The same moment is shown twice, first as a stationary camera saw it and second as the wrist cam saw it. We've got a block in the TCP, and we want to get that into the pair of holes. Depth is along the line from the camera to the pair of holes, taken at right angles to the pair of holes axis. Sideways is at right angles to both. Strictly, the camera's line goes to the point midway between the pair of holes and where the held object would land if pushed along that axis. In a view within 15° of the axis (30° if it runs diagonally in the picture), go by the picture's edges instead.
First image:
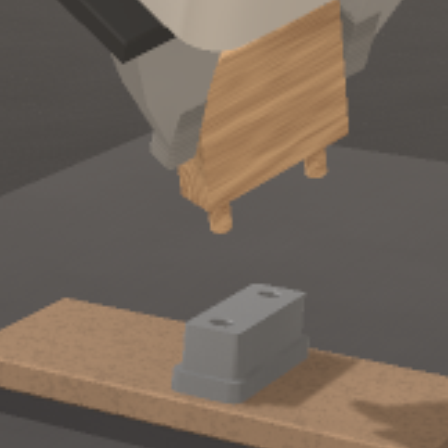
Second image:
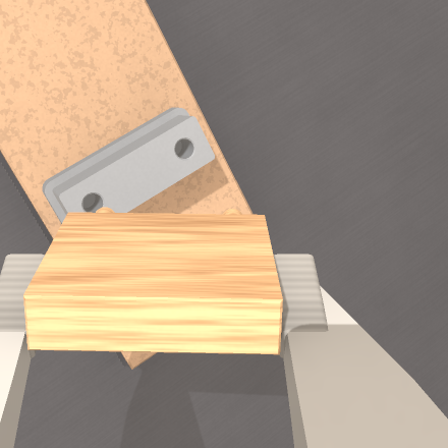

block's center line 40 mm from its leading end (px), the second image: [155, 306]
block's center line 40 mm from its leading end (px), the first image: [254, 51]
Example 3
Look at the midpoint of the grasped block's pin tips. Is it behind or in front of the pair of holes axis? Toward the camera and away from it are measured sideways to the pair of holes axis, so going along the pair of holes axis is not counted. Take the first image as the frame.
in front
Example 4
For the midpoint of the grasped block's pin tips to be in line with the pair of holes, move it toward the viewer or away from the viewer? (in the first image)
away
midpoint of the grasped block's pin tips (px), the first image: [269, 201]
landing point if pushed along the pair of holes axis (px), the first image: [259, 315]
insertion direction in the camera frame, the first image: [-0.02, 0.96, 0.27]
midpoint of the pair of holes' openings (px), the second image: [140, 175]
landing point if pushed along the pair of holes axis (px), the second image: [136, 199]
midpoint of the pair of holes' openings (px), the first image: [246, 307]
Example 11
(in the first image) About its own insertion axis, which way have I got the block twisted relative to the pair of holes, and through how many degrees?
Clockwise, through 27 degrees.
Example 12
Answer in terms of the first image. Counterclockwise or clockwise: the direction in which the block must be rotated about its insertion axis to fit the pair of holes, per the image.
counterclockwise
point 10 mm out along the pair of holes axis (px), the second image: [151, 180]
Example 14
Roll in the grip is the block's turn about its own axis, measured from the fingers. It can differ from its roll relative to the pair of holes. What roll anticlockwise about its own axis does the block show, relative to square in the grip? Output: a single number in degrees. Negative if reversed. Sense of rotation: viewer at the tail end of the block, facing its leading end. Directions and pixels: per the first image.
0
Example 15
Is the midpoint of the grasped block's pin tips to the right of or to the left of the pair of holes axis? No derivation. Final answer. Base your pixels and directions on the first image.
right
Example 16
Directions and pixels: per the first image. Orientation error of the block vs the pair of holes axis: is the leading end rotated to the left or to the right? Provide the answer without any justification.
right
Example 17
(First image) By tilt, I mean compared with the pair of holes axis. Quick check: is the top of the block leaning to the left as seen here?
Yes.
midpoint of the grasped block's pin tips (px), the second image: [168, 217]
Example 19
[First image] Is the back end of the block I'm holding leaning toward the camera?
Yes.
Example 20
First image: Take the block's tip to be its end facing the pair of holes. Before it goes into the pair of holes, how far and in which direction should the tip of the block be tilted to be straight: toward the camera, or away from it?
23° toward the camera
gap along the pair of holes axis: 27.1 mm
